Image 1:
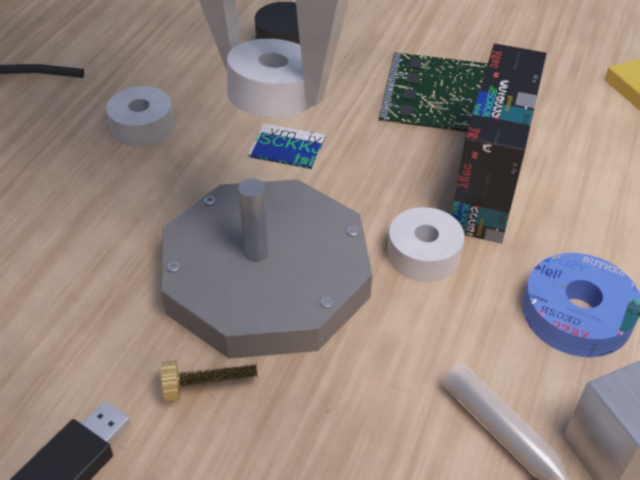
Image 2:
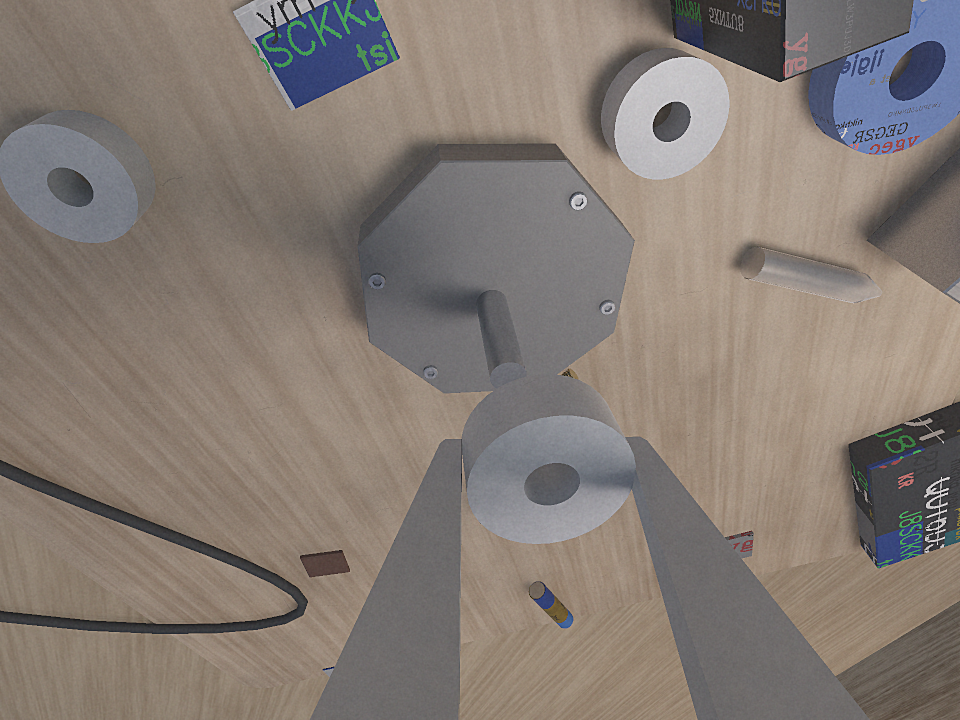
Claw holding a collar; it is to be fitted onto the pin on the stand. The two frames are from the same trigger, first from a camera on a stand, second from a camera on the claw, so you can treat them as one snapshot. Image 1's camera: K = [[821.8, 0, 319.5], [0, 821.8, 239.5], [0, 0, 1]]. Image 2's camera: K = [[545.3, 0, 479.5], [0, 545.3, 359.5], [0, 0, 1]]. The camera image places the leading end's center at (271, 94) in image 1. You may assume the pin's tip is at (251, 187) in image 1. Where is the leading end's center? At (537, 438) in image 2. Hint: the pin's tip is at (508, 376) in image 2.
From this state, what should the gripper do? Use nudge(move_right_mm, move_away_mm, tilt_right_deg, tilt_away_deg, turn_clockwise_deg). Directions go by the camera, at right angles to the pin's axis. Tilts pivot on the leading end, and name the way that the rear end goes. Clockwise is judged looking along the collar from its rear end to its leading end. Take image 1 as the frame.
nudge(-8.9, -9.4, -5, -6, 0)
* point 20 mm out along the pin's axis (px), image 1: (248, 145)
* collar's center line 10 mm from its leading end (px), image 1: (272, 68)
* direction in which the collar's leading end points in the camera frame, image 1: [-0.09, 0.76, 0.65]
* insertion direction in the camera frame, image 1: [-0.01, 0.69, 0.73]
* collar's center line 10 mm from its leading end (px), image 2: (548, 472)
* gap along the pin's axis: 34.5 mm
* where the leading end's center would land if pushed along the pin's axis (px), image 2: (511, 337)
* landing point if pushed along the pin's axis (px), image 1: (274, 169)
